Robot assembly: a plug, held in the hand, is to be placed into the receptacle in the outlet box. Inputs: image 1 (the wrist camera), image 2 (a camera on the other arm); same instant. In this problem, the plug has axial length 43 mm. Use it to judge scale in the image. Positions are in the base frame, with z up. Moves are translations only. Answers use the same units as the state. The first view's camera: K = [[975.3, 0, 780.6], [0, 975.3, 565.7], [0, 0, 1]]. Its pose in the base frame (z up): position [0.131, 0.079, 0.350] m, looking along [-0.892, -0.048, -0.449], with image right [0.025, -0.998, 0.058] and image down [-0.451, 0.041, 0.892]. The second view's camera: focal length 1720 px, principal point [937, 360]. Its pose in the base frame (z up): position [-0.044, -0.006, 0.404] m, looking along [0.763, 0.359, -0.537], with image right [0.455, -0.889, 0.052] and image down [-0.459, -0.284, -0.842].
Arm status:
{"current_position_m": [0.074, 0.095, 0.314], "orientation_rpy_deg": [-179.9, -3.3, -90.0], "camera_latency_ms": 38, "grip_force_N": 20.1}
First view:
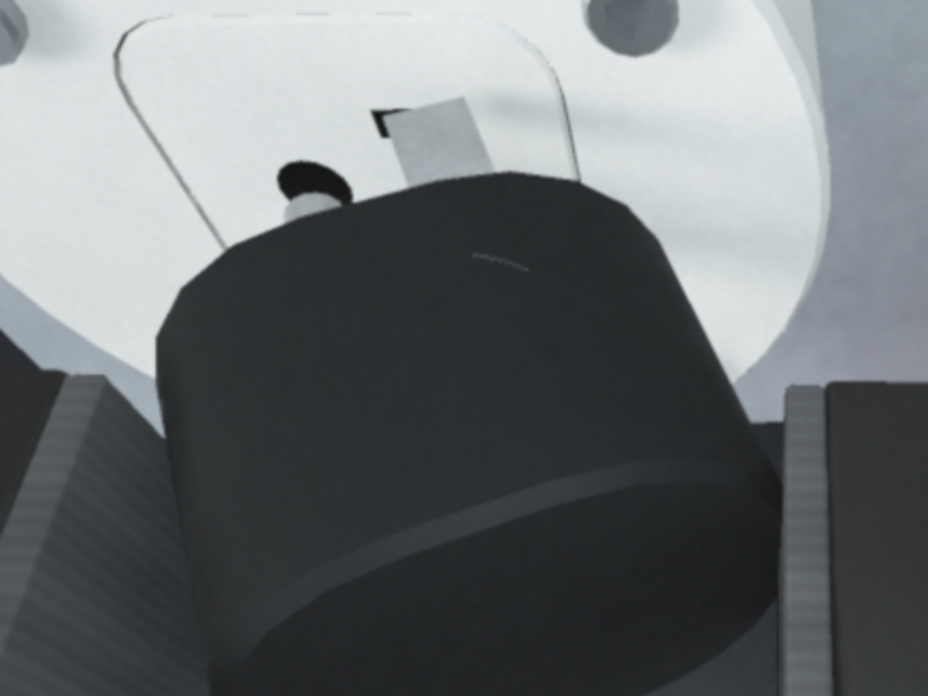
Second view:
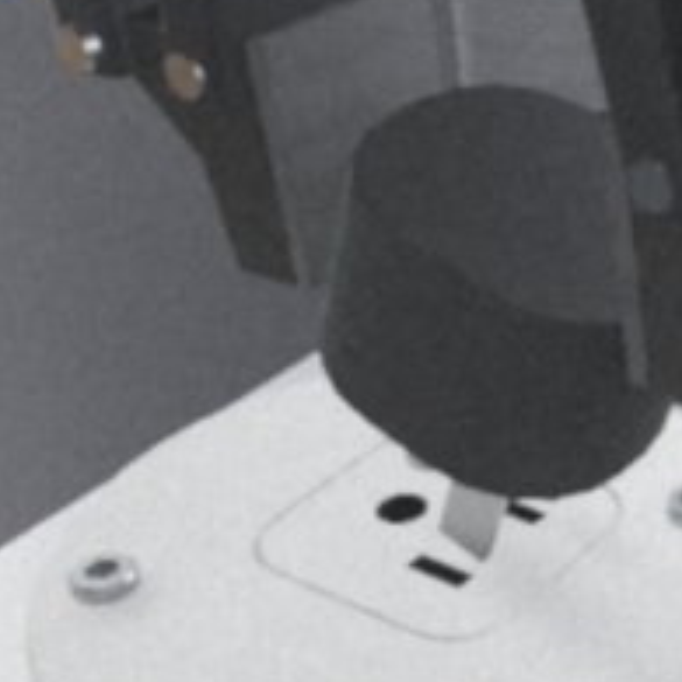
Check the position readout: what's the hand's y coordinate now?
0.095

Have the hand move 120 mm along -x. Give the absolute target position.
[-0.046, 0.095, 0.314]

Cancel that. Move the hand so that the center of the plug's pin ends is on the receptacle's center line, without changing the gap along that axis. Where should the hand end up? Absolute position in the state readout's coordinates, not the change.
[0.071, 0.097, 0.314]
